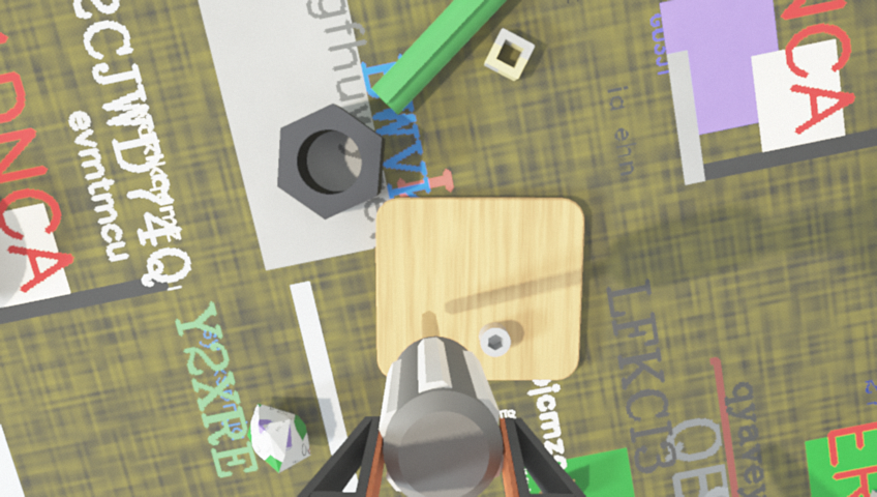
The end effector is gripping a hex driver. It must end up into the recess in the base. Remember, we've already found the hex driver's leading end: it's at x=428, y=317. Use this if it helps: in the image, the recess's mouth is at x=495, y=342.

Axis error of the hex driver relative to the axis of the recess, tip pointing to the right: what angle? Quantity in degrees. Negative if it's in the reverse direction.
-2
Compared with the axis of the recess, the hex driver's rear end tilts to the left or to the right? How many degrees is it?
2 degrees right
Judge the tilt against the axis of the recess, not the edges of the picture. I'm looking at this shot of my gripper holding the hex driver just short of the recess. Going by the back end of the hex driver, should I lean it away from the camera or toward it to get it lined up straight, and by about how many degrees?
Away from the camera, 4°
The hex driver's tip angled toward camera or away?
away
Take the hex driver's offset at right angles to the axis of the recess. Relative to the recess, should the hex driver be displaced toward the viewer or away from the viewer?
Away from the viewer
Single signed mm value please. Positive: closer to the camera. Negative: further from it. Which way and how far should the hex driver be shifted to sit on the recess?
-15.6
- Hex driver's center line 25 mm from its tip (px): x=430, y=331
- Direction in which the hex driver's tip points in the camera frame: [-0.04, -0.08, 1.00]
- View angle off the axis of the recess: 18 degrees
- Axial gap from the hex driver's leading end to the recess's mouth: 0.0023 m
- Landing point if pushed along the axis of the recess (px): x=428, y=316
